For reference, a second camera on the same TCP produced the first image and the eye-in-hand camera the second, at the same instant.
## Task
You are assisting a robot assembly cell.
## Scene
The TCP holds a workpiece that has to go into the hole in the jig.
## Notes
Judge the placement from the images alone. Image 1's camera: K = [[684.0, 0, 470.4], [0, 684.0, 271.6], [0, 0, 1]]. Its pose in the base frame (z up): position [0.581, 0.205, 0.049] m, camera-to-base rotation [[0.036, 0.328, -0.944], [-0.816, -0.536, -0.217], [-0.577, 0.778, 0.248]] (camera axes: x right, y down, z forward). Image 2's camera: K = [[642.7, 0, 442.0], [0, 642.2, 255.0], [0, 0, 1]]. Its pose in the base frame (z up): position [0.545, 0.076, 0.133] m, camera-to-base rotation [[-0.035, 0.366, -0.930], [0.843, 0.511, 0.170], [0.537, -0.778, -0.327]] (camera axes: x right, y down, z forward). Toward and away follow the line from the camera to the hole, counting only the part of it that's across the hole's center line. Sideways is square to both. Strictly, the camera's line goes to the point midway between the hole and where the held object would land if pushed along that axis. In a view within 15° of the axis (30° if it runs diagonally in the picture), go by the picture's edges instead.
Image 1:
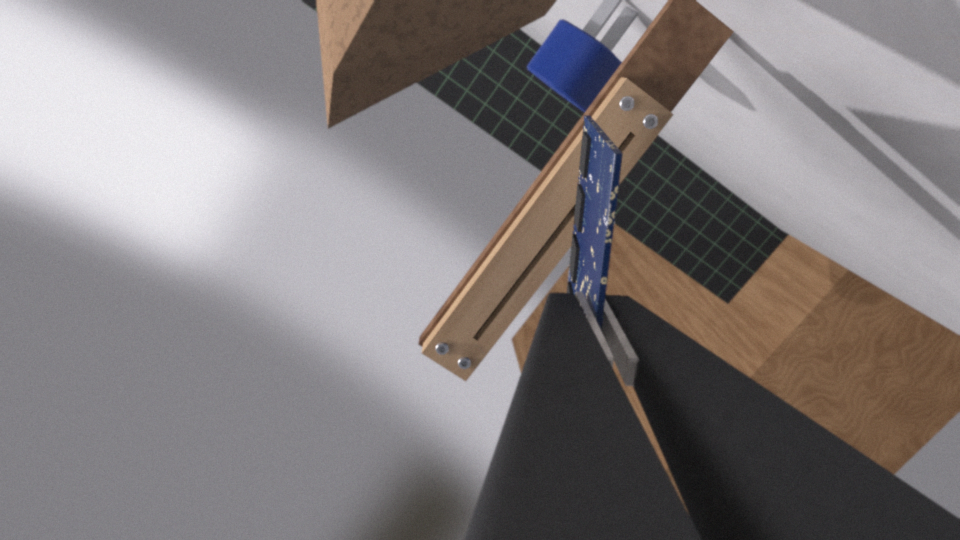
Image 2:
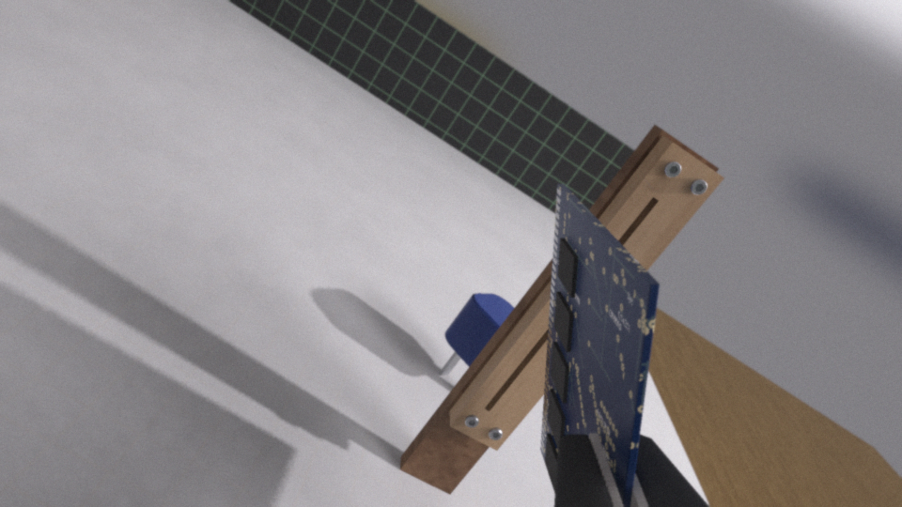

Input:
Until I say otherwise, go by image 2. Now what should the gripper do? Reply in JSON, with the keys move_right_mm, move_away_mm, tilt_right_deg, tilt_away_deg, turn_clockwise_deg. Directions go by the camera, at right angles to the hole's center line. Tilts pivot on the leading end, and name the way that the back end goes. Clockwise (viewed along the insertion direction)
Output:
{"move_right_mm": 5.1, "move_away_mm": 2.6, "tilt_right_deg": -4, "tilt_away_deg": 0, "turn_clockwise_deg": 32}
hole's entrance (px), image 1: (550, 241)
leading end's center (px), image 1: (573, 253)
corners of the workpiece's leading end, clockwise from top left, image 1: (583, 121), (589, 122), (564, 368), (558, 368)
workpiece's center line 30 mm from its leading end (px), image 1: (582, 289)
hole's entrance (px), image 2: (565, 312)
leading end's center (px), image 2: (551, 327)
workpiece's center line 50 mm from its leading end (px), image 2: (607, 444)
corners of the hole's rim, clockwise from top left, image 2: (649, 201), (655, 205), (492, 408), (486, 405)
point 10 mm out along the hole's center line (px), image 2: (571, 329)
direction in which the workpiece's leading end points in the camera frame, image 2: [-0.07, -0.36, 0.93]
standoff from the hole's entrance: 9.9 mm
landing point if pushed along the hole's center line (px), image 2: (545, 310)
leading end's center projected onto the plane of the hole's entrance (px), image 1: (568, 244)
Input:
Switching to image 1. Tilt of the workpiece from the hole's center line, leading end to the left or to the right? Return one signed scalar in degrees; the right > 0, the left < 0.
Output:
4
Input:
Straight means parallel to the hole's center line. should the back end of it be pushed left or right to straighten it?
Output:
right
